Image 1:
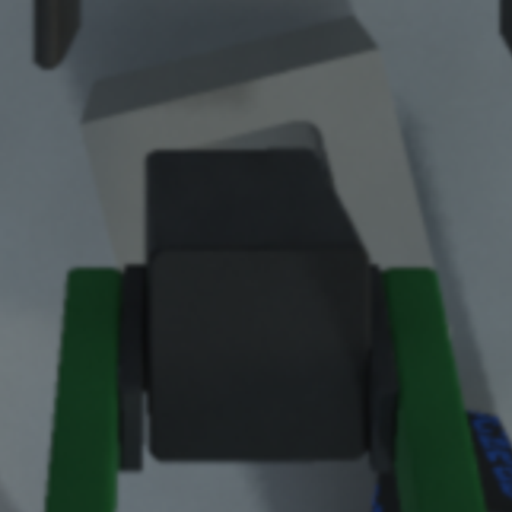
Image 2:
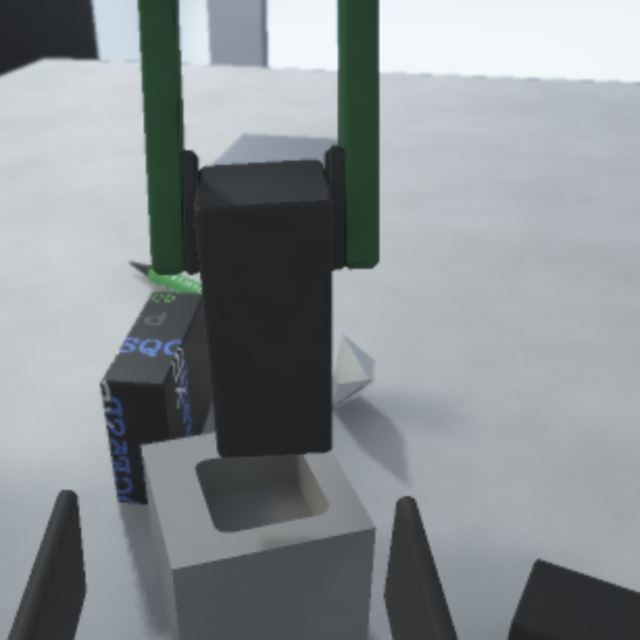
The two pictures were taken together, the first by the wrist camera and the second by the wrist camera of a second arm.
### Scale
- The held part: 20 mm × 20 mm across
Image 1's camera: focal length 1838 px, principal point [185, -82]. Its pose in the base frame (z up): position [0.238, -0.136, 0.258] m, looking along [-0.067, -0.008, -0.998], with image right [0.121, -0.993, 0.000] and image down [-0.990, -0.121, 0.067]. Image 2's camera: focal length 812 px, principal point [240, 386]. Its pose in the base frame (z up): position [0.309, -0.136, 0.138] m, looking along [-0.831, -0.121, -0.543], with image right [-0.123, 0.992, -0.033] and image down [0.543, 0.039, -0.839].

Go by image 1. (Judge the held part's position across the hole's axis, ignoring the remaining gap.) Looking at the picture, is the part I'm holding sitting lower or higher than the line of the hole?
higher
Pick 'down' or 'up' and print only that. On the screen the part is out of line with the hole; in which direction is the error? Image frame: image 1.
up
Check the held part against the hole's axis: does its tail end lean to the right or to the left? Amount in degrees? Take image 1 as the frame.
Right, 2°
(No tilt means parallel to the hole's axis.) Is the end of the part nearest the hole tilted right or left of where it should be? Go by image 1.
left
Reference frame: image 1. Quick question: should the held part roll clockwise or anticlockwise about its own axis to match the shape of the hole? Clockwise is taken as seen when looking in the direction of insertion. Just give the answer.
Anticlockwise
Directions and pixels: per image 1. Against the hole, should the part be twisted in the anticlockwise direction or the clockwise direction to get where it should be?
anticlockwise
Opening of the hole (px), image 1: [250, 225]
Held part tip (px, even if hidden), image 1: [232, 234]
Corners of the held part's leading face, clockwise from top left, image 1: [148, 152], [315, 151], [314, 315], [148, 317]
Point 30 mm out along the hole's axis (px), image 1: [260, 290]
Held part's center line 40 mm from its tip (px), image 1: [255, 338]
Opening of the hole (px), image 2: [259, 486]
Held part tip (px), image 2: [273, 423]
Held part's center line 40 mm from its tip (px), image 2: [262, 214]
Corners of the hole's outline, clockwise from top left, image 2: [192, 462], [297, 443], [333, 512], [216, 535]
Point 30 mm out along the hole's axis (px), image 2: [256, 355]
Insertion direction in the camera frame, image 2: [0.03, 0.84, 0.54]
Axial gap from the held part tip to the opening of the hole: 17.2 mm
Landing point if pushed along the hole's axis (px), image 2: [274, 495]
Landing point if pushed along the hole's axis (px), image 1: [228, 201]
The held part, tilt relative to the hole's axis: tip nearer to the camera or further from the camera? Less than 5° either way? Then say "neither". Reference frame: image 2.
neither
